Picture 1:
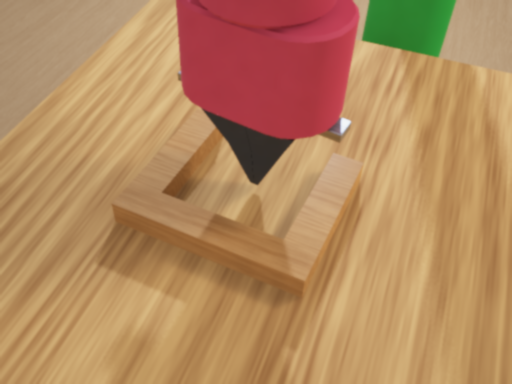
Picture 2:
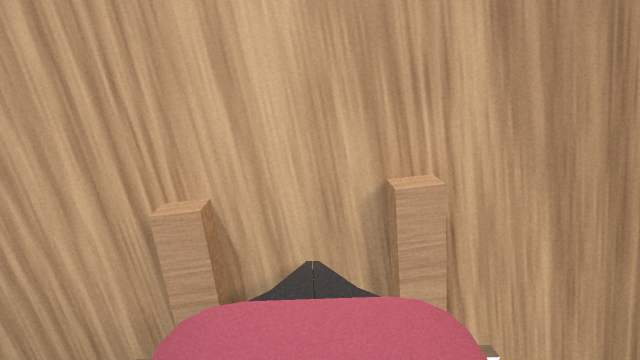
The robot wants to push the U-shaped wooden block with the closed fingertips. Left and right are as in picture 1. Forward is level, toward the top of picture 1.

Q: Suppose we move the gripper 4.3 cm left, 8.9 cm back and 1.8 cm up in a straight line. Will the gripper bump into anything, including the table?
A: Yes.
